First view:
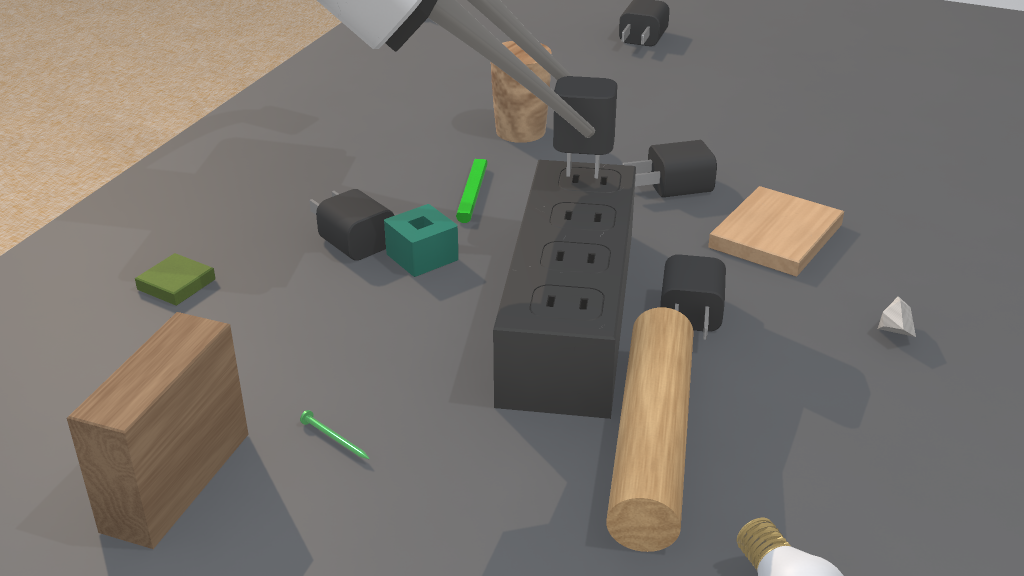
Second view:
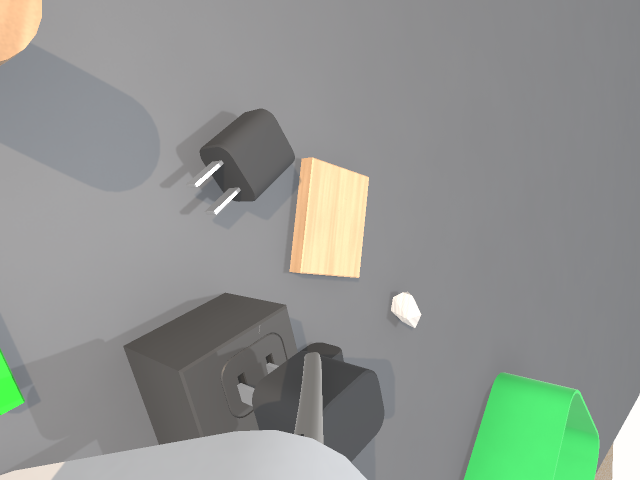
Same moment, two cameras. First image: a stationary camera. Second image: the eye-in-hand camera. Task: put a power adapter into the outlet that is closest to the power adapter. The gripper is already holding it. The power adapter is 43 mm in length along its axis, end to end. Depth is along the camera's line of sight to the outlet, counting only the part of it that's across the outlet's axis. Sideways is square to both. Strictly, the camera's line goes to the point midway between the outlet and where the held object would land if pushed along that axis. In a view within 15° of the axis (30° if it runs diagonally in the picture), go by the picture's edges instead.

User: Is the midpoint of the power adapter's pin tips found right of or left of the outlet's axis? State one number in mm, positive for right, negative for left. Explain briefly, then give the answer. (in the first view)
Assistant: Leading end at [582, 174], outlet at [589, 179]
Gap along the axis ≈ 2.4 mm
Pushed straight in, it lands at [582, 179]
Its miss has a component of 7.3 px left
Scale that way ≈ 2.21 px/mm
Offset = 7.3 / 2.21 = 3.3 mm
So: -3.3

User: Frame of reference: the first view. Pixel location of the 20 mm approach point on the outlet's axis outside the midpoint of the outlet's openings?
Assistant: [591, 140]

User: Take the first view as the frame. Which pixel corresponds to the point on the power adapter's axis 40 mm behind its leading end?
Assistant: [585, 93]

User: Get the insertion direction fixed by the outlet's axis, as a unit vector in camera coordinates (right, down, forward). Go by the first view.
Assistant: [0.00, 0.83, 0.56]

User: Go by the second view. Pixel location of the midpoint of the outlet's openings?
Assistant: [257, 374]

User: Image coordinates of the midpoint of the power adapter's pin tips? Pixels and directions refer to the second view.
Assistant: [255, 381]

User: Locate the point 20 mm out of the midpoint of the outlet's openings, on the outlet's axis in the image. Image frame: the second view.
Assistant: [298, 389]

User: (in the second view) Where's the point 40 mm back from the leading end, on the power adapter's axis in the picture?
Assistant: [346, 417]

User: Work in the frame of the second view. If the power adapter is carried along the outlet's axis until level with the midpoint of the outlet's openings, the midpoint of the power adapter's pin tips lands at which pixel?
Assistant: [250, 379]
